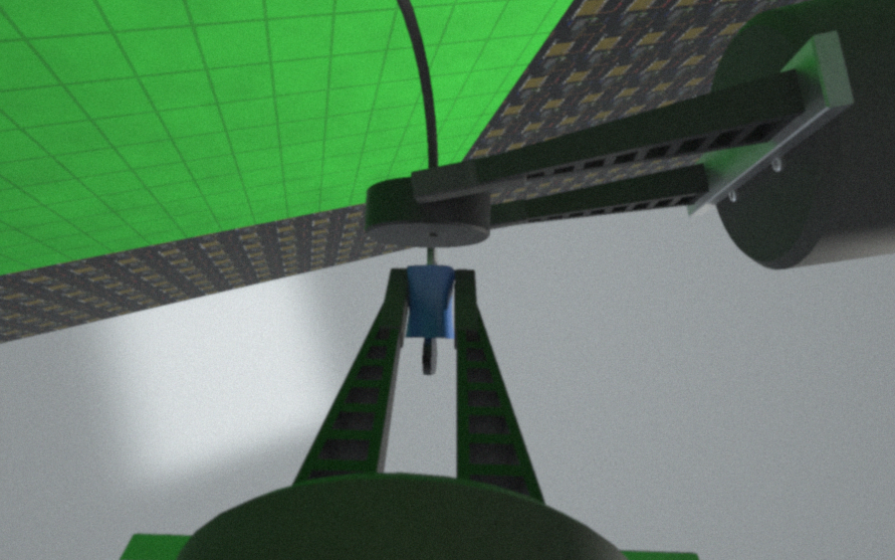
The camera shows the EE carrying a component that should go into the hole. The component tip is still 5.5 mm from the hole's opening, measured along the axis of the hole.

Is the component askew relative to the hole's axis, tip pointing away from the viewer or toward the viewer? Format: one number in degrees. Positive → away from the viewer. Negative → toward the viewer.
0
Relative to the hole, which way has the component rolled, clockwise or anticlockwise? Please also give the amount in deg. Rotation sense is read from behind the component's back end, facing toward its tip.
Unclear from this view: probably between 9° clockwise and 19° anticlockwise. I'd look again from closer, or from another side.
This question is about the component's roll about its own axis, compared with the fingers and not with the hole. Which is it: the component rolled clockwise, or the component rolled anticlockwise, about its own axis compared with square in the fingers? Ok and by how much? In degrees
Unclear from this view: probably between 5° clockwise and 23° anticlockwise. A closer look or another angle would help.
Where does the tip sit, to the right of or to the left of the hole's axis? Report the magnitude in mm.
right, 0.1 mm
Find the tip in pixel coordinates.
(432, 249)
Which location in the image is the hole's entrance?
(432, 234)
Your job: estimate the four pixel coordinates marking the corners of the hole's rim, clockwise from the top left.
(425, 232), (435, 232), (438, 236), (429, 236)
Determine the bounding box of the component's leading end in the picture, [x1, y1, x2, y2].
[426, 247, 437, 250]
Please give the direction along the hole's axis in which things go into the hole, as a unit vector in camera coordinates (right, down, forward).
[0.02, -1.00, 0.09]
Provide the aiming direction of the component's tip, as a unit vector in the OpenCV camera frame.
[0.02, -1.00, 0.09]
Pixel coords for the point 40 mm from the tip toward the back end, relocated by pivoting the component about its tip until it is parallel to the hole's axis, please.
(429, 357)
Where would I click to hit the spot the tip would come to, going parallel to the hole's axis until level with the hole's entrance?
(432, 234)
